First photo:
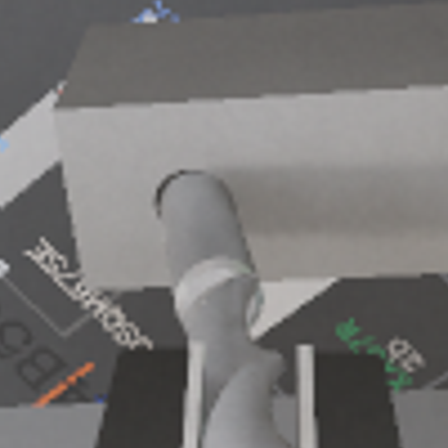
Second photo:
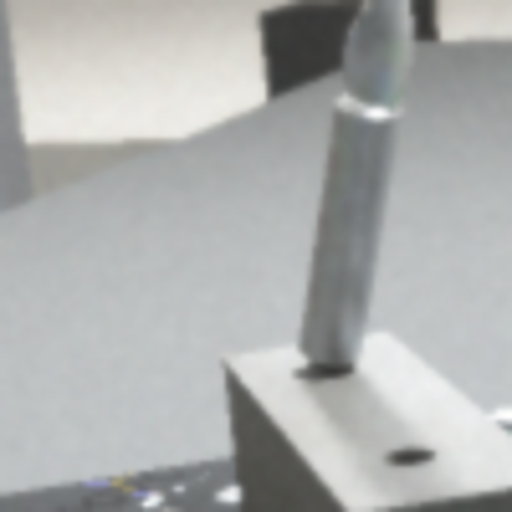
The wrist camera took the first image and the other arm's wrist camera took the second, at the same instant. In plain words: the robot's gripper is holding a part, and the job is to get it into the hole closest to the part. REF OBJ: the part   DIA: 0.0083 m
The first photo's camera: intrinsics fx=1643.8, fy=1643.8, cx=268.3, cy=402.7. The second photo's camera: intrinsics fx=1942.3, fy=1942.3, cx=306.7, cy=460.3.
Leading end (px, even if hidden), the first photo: (196, 206)
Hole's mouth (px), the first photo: (192, 203)
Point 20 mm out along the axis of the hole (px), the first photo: (171, 293)
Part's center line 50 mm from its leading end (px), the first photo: (234, 363)
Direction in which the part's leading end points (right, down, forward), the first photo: [-0.10, -0.37, 0.92]
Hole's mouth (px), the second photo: (324, 371)
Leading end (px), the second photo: (328, 358)
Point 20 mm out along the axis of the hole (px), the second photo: (309, 218)
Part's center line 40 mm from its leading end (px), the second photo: (377, 53)
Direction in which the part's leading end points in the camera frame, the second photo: [-0.14, 0.88, 0.45]
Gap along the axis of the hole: 1.8 mm
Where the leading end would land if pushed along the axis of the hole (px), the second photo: (330, 371)
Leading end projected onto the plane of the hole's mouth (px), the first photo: (198, 198)

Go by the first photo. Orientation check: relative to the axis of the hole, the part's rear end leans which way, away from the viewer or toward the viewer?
Toward

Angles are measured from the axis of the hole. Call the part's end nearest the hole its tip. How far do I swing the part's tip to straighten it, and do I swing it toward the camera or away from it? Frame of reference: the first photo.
14°, toward the camera

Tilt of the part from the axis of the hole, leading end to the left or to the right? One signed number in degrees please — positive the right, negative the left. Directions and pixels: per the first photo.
-7

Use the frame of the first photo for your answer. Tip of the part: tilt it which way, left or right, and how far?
7° to the right

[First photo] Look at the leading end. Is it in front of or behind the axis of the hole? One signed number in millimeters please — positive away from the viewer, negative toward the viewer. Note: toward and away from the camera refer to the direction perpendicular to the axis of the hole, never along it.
-0.8

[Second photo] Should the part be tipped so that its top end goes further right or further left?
left

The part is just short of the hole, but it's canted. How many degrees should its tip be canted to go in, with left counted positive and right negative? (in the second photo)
-13°
